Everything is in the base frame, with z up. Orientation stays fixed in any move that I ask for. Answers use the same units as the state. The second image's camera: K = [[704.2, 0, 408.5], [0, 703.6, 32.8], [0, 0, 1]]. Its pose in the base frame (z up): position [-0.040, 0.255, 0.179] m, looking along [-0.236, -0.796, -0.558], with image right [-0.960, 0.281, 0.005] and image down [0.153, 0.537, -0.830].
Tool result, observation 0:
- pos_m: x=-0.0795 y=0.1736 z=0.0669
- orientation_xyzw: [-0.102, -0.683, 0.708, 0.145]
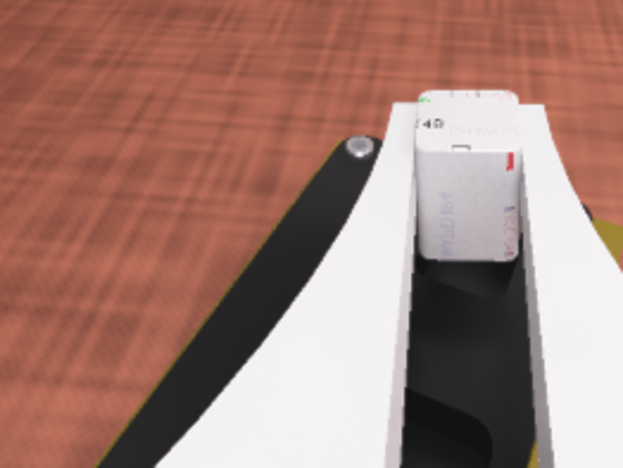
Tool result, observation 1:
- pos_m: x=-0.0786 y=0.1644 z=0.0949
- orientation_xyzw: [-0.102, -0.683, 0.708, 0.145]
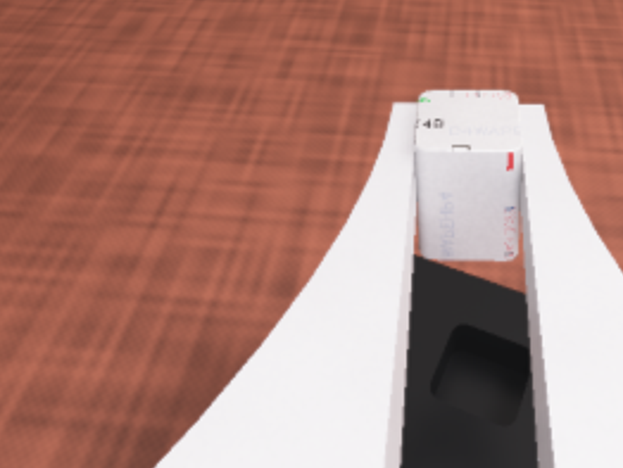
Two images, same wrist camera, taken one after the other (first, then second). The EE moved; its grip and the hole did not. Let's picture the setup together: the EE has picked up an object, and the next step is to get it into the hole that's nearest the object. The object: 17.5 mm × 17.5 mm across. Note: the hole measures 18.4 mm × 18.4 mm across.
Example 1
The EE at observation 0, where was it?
x=-0.0795 y=0.1736 z=0.0669
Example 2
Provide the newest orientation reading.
[-0.102, -0.683, 0.708, 0.145]
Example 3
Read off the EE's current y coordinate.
0.1644 m
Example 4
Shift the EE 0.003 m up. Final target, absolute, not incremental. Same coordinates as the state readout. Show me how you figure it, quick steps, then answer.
Now at x=-0.0786 y=0.1644 z=0.0949
Move by x=0.0000 y=0.0000 z=0.0030
x: -0.0786 + 0.0000 = -0.0786
y: 0.1644 + 0.0000 = 0.1644
z: 0.0949 + 0.0030 = 0.0979
=> x=-0.0786 y=0.1644 z=0.0979
